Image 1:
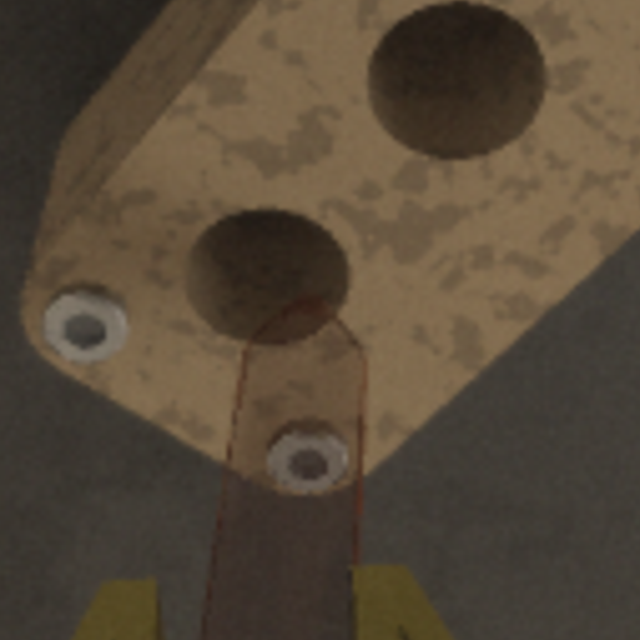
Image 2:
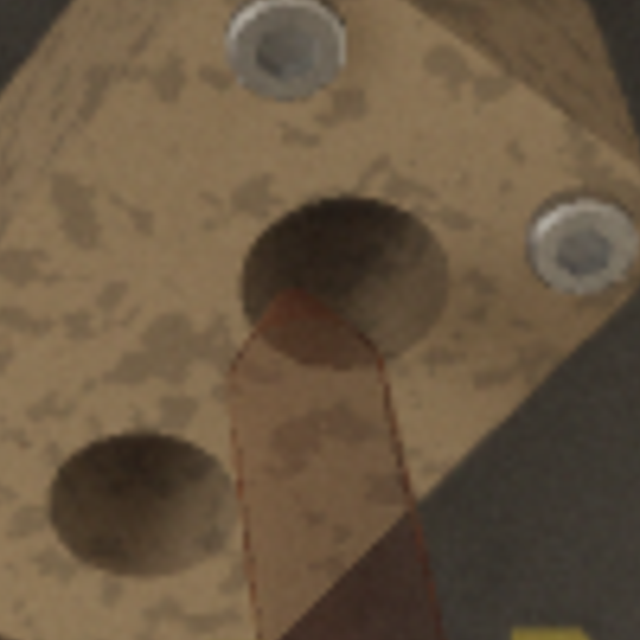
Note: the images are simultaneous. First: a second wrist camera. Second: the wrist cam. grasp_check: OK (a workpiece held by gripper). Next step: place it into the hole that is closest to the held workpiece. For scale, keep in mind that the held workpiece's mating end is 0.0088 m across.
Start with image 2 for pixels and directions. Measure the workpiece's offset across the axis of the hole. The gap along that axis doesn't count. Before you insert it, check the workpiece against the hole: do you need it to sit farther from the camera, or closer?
Farther
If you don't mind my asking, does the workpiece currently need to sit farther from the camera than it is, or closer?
farther
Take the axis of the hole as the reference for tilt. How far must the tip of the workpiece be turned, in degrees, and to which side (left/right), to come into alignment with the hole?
4 degrees, right
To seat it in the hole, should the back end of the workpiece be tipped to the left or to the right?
left
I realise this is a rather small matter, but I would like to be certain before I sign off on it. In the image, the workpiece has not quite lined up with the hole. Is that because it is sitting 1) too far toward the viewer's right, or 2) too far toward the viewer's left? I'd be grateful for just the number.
2
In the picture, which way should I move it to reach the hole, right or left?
right
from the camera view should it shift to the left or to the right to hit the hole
to the right
